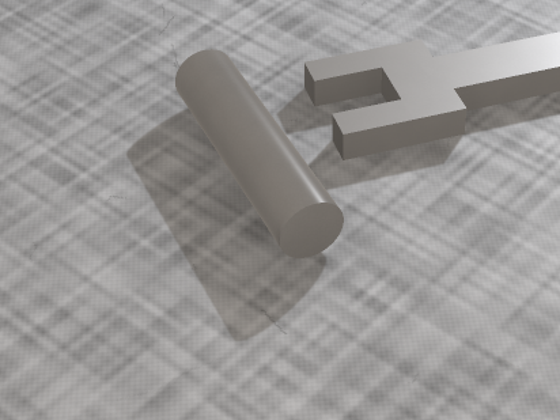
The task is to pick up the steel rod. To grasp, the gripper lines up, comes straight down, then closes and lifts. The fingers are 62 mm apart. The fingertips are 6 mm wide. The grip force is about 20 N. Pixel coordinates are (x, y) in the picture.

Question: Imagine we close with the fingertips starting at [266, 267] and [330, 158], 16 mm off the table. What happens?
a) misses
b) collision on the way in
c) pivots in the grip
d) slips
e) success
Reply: d
